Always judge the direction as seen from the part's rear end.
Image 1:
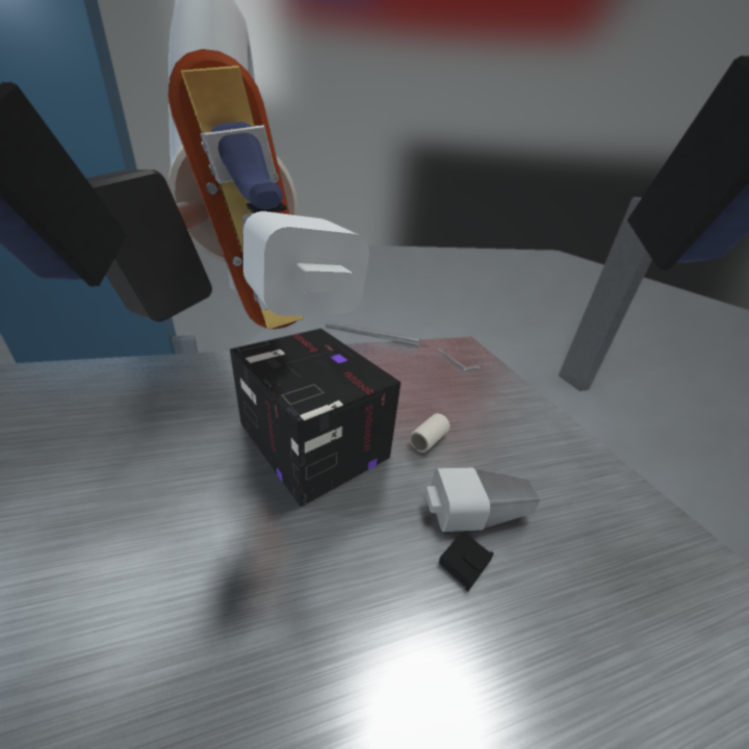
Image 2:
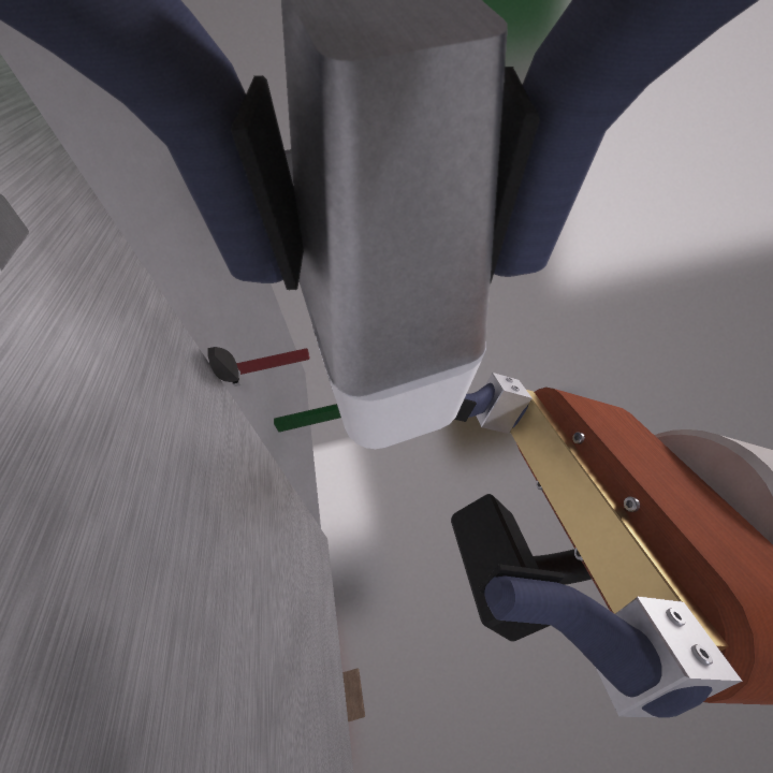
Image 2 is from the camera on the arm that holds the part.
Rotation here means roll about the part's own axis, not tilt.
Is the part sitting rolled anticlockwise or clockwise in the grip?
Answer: Anticlockwise
